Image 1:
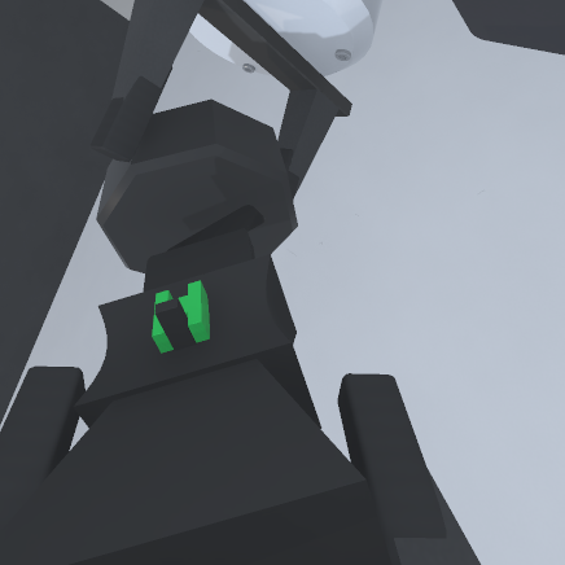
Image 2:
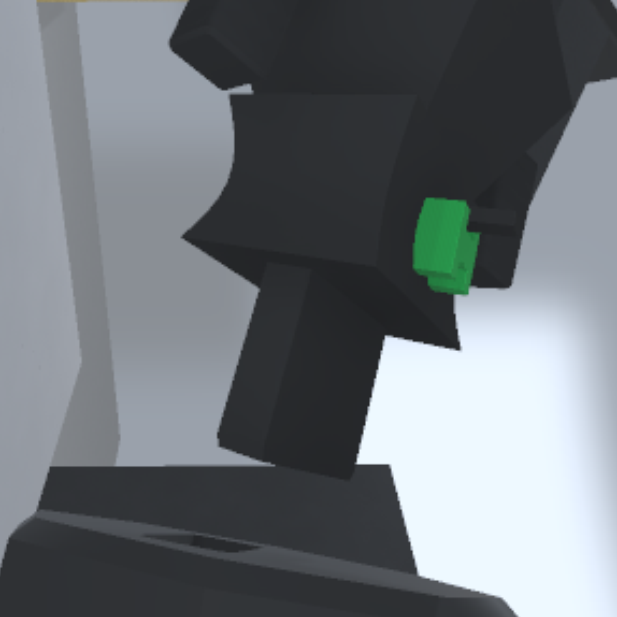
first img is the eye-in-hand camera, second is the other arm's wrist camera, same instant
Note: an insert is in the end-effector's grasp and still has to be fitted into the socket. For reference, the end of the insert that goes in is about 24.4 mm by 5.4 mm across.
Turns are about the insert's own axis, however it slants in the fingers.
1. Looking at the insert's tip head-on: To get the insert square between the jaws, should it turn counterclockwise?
yes

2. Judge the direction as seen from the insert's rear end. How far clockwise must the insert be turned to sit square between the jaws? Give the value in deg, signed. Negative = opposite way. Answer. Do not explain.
19
